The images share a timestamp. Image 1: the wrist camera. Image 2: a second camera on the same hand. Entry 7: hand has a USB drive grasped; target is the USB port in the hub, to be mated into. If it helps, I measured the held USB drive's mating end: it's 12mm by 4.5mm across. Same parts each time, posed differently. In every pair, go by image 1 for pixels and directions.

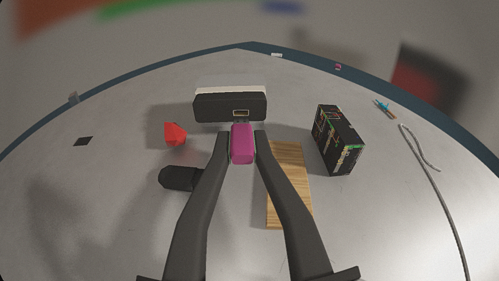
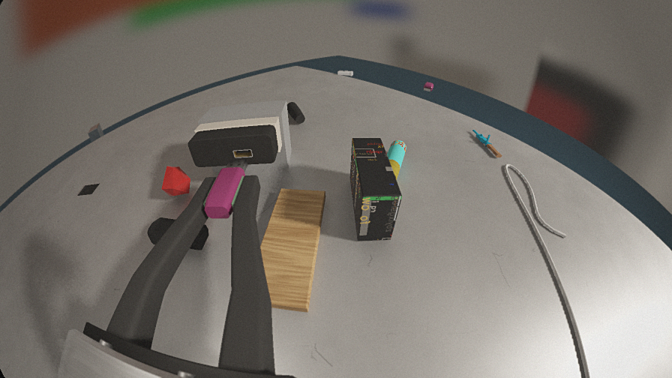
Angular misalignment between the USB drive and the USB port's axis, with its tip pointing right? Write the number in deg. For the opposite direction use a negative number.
0

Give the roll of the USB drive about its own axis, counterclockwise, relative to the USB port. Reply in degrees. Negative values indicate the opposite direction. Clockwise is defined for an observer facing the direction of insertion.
0

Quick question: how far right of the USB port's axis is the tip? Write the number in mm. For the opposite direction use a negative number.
0.0

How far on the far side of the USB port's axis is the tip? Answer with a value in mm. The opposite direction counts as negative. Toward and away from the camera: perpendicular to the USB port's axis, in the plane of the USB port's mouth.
0.0

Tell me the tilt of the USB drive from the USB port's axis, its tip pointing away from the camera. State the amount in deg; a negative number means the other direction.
0

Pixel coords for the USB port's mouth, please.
(241, 112)

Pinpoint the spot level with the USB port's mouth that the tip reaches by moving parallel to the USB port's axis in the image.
(241, 112)

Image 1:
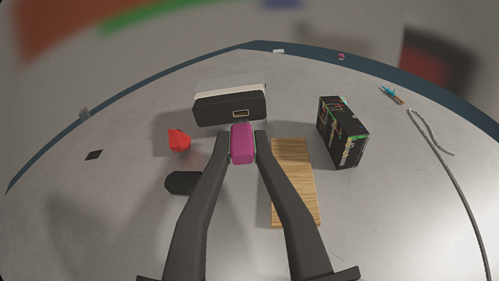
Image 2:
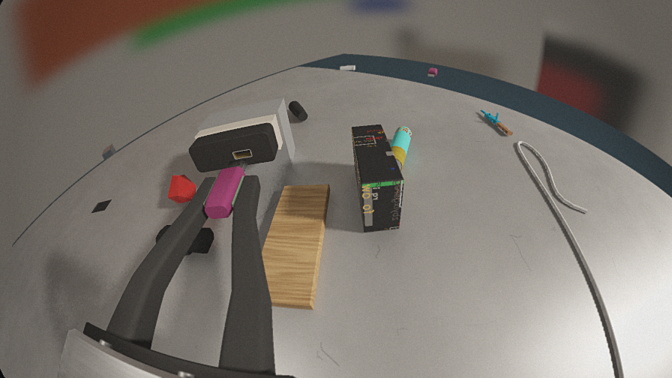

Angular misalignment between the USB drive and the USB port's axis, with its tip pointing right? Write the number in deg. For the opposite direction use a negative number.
0

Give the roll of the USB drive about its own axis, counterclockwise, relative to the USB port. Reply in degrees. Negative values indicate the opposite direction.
0

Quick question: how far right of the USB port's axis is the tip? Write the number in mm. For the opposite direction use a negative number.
+0.2

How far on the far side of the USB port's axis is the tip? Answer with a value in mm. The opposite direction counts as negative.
-0.1

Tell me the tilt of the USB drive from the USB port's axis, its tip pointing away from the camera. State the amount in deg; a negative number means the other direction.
0

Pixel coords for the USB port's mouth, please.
(240, 113)

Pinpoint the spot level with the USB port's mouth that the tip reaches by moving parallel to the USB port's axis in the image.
(241, 113)

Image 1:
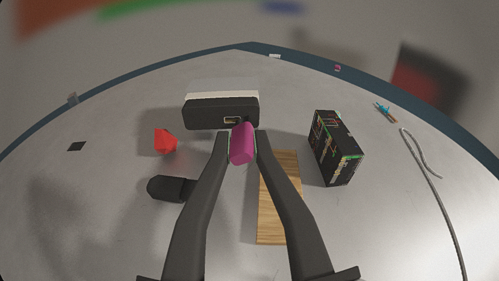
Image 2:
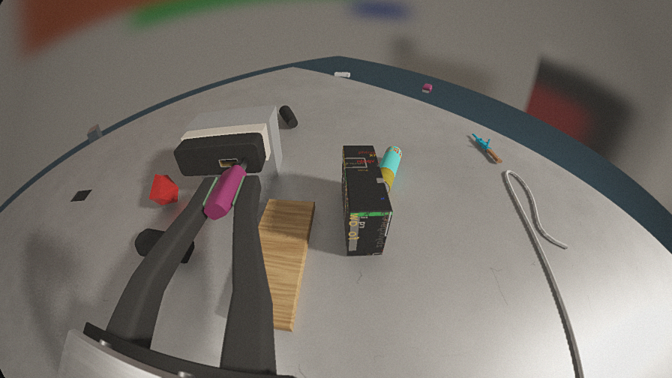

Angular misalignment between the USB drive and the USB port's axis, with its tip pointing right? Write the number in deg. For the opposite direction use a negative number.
+3

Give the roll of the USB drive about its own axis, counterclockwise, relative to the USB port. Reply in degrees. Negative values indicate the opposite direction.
+28

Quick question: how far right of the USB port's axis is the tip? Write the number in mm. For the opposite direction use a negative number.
+8.8

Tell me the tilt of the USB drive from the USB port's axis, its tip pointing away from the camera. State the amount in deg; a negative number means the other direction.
0

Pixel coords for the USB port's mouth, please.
(232, 119)

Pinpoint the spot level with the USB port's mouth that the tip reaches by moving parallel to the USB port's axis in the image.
(243, 119)

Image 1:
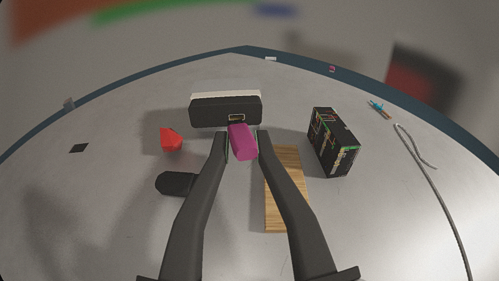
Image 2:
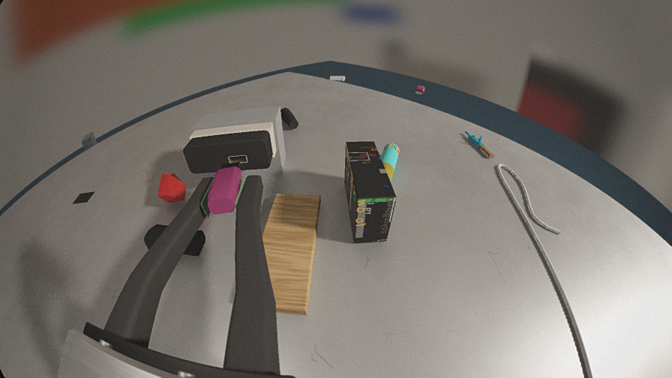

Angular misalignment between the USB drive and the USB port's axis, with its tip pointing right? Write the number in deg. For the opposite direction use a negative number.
-9

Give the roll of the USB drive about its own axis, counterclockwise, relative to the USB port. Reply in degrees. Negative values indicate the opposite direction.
0

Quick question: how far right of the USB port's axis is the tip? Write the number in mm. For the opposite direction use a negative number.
-1.8

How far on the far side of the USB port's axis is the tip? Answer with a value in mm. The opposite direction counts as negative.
-0.8

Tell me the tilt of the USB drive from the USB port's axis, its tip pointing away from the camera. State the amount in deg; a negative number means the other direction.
+6

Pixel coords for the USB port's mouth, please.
(236, 117)

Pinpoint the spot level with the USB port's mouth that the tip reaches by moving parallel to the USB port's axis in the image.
(234, 116)
